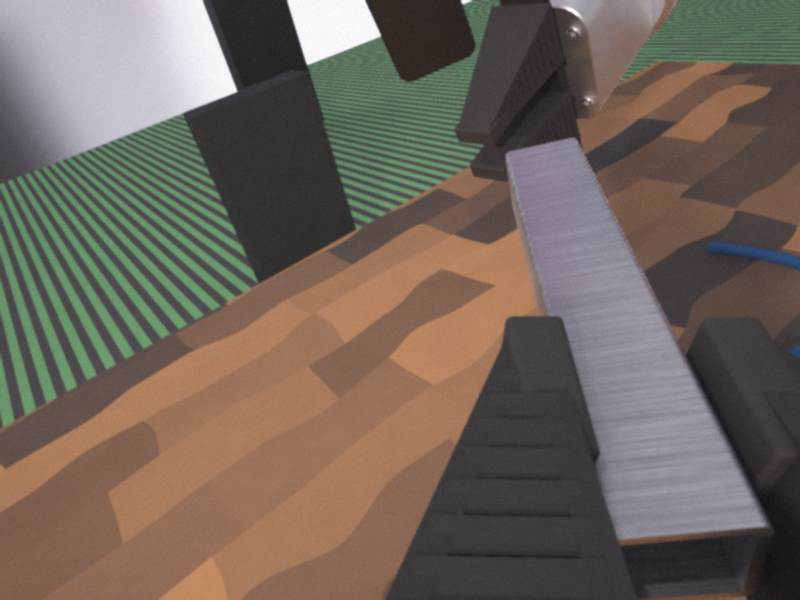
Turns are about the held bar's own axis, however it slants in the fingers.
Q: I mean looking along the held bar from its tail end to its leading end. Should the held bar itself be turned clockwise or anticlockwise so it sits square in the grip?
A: clockwise
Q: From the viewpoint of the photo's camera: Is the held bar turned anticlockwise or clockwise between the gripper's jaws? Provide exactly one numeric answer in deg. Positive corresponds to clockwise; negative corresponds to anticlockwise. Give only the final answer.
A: -14
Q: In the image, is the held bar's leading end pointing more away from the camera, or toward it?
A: away
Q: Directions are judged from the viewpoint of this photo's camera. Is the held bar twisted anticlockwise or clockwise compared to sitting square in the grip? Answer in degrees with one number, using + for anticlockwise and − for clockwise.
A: +14
